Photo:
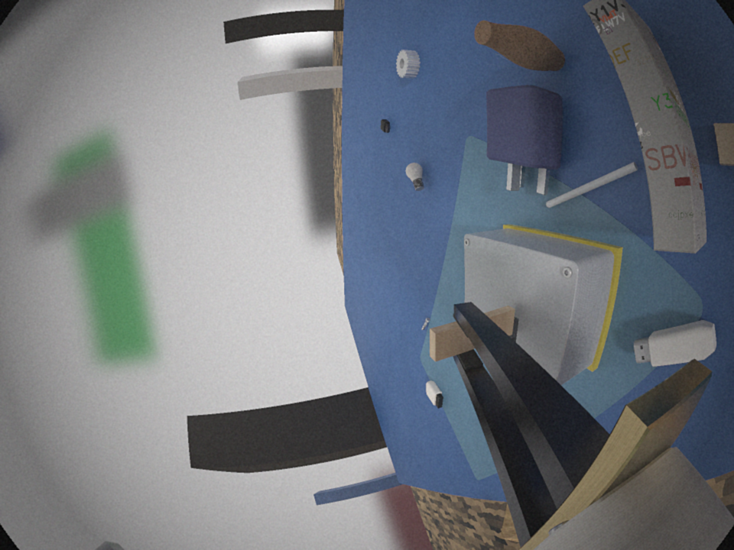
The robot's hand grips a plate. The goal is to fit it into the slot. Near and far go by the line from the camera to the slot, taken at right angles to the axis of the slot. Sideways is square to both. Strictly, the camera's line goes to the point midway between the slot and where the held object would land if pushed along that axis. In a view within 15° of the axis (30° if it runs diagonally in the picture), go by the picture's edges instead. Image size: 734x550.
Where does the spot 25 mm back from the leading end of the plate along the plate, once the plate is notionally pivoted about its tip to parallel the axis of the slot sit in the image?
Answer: (476, 331)
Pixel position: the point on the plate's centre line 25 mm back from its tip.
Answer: (476, 331)
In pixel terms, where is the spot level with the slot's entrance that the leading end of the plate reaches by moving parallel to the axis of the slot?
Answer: (514, 318)
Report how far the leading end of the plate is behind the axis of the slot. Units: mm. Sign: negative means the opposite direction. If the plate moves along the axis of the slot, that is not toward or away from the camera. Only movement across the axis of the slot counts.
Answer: -4.7
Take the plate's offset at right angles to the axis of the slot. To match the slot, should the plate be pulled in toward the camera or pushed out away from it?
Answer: Pushed out
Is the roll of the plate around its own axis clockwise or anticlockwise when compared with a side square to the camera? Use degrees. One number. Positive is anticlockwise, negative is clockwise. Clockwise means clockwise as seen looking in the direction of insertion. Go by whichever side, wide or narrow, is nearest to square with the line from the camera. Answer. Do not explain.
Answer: -35.2
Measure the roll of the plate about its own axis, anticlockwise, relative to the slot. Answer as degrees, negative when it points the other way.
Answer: 0.0
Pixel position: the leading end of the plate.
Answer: (510, 320)
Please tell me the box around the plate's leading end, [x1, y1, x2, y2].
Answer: [505, 305, 515, 334]
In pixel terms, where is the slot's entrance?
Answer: (513, 329)
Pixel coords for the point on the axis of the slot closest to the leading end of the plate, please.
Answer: (509, 331)
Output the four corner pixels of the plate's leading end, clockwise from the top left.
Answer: (508, 305), (515, 308), (512, 334), (505, 330)
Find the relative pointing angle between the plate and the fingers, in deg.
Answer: 75.3°
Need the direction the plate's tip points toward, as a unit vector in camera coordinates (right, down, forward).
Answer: [0.96, -0.17, 0.23]
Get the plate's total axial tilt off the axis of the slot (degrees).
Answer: 0.9°
